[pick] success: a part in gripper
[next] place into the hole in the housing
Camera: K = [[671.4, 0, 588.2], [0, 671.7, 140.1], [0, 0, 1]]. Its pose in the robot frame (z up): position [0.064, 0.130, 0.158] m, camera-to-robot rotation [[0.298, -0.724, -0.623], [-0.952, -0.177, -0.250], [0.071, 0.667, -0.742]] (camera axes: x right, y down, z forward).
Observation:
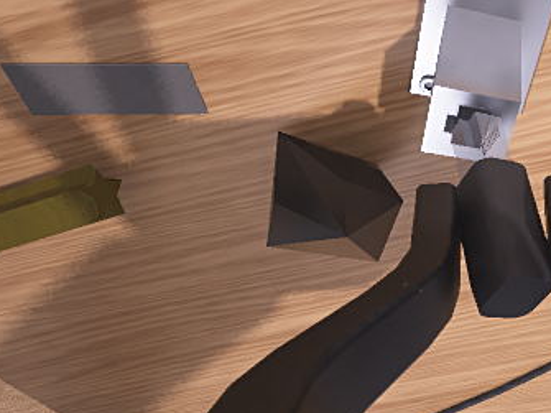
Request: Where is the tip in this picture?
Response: (476, 130)
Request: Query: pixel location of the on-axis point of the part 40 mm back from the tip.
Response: (513, 280)
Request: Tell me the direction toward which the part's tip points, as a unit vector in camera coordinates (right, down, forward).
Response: [-0.28, -0.74, 0.61]
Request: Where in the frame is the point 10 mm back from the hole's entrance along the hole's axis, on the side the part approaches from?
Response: (467, 156)
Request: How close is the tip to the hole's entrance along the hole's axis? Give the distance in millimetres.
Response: 1.4 mm
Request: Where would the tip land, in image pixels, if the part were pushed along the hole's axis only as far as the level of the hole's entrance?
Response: (476, 126)
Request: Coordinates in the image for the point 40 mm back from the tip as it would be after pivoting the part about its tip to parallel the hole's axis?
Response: (464, 270)
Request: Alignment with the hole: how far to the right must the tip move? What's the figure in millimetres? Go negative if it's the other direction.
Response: -1.4
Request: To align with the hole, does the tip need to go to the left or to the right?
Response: Left
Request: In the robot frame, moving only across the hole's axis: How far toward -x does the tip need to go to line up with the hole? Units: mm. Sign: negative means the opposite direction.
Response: 0.6
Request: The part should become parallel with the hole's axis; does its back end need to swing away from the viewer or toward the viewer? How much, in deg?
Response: Toward, 6 degrees
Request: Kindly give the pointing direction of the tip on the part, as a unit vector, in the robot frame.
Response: [0.07, 0.25, -0.97]
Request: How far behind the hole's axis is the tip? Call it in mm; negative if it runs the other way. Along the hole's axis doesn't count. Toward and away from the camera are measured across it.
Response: -0.4
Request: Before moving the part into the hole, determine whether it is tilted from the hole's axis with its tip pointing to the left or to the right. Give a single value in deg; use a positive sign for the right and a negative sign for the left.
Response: -14
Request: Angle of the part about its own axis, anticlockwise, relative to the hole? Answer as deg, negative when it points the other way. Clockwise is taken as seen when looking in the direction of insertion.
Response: -16
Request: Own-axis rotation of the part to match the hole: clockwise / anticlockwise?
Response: Anticlockwise
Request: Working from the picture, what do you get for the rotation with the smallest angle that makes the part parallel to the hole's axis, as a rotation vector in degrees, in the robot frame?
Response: [-14, 4, 0]
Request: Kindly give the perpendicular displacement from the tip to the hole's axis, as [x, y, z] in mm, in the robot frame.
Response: [-0.6, 1.4, 0.0]
